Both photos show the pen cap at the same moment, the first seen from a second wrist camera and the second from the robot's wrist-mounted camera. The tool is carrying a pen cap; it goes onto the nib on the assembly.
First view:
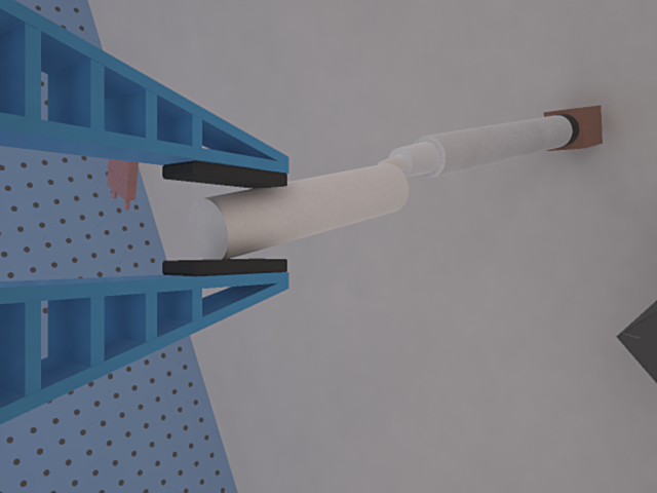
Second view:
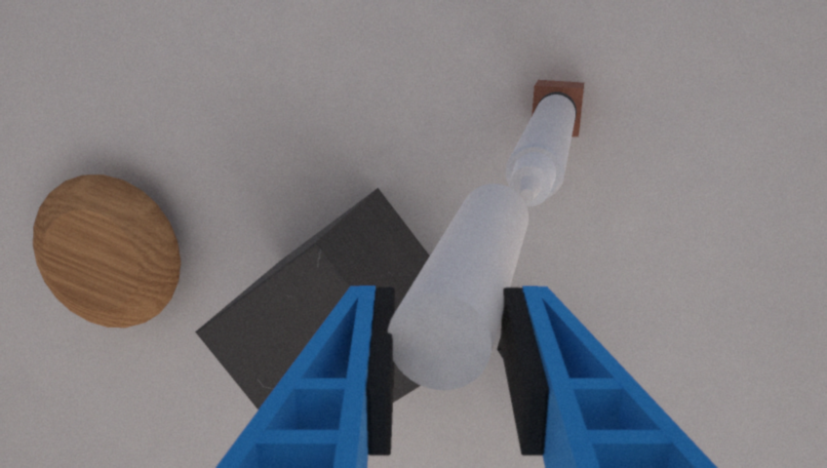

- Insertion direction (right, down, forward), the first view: [0.69, -0.22, 0.69]

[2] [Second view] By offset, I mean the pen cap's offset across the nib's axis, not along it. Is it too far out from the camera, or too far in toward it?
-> Too far out from the camera, 5 mm.

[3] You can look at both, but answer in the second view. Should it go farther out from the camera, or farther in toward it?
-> Farther in toward the camera, 5 mm.
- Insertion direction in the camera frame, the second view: [0.22, -0.28, 0.94]
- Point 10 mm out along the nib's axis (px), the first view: (354,171)
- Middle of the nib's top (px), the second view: (526,196)

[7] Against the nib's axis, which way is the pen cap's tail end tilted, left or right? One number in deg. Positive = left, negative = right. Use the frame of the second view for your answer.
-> -0.3
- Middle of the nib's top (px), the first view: (381,166)
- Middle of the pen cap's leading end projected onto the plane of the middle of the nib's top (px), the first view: (394,186)
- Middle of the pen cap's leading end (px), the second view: (494,216)
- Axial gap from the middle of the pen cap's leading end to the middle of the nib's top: 2 mm
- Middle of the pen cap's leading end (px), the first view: (389,187)
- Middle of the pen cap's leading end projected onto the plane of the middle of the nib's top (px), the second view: (496,213)

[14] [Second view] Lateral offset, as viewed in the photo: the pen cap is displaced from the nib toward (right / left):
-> Left

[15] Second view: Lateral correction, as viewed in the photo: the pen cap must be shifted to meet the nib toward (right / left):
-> Right
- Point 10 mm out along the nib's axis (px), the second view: (521,211)
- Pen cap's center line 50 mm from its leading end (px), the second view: (442,334)
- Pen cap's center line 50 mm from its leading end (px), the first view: (218,228)

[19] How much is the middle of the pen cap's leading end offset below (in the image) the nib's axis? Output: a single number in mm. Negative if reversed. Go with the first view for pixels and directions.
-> 5

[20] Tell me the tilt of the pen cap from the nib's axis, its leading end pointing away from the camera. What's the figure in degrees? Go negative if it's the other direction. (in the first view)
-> 0.3
